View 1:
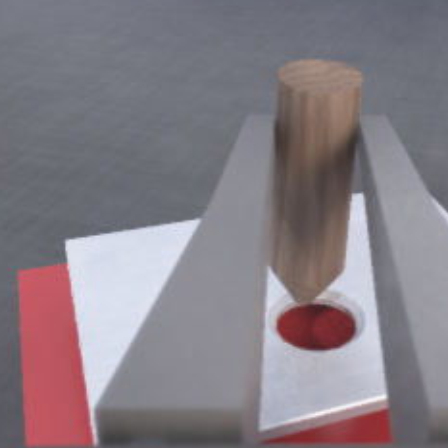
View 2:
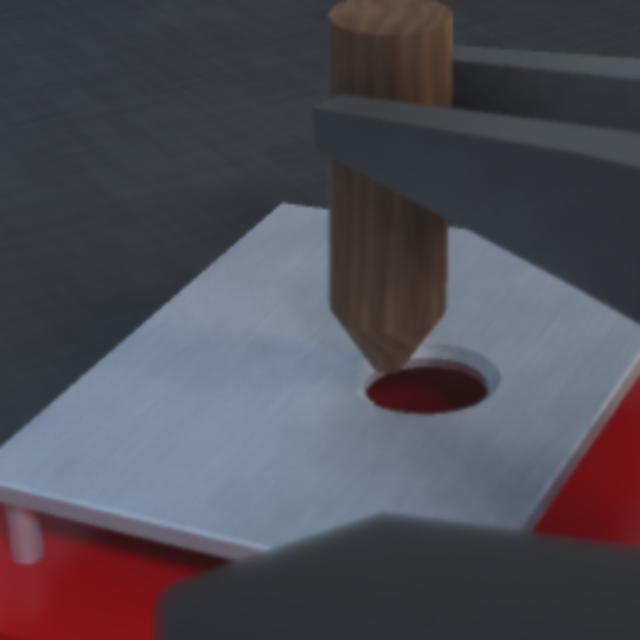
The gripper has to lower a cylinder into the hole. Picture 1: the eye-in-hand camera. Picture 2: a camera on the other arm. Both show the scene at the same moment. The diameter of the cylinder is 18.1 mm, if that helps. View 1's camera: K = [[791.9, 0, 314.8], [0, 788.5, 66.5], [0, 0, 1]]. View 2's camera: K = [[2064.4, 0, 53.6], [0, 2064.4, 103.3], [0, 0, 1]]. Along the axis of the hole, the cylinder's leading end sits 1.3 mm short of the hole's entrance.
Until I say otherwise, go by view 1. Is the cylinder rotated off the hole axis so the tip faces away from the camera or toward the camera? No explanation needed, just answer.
Away

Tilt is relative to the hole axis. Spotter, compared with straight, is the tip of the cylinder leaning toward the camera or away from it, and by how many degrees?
Away from the camera, 2°

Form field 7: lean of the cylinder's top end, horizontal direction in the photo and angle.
Right, 2°

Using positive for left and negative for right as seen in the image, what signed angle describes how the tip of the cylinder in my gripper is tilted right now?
2°

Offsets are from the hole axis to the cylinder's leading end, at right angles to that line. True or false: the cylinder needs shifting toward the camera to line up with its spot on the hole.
True
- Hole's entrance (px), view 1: (316, 317)
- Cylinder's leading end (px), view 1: (303, 298)
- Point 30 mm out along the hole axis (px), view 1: (321, 205)
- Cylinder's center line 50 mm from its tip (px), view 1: (317, 112)
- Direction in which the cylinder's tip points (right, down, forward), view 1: [-0.07, 0.92, 0.38]
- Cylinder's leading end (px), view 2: (387, 366)
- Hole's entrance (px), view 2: (425, 377)
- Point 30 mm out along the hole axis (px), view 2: (418, 202)
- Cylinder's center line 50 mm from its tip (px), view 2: (389, 68)
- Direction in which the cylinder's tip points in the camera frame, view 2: [0.05, 0.93, 0.36]
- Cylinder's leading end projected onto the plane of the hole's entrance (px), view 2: (387, 374)
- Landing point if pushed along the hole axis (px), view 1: (303, 303)

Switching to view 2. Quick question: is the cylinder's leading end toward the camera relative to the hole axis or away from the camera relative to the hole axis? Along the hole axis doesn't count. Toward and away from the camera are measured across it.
Away

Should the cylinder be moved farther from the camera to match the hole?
No
